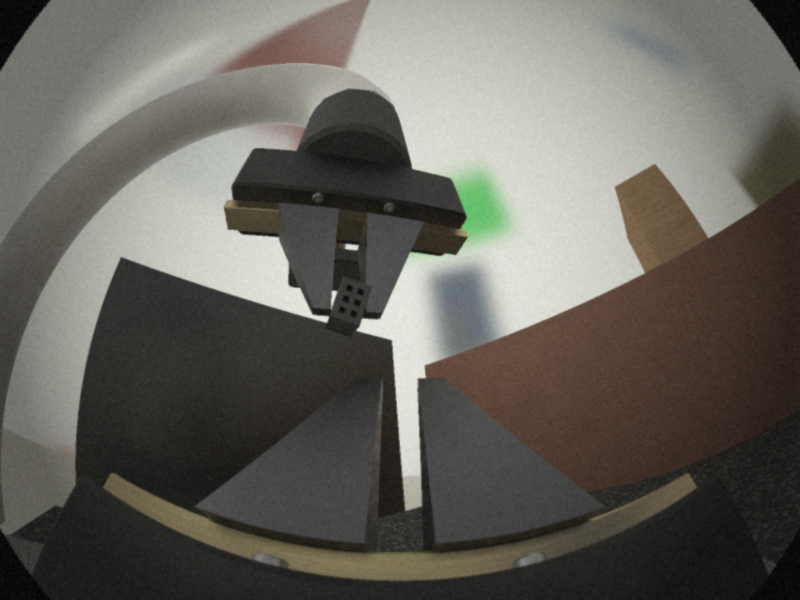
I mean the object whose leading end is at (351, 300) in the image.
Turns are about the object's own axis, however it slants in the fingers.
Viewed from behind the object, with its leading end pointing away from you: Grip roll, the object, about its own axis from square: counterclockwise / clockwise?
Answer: counterclockwise
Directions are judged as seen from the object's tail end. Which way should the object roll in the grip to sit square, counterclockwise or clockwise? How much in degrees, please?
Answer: clockwise, 15 degrees
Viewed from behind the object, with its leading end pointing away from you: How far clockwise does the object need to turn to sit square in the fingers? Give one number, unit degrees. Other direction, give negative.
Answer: 15
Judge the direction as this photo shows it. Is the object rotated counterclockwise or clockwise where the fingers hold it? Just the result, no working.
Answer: clockwise
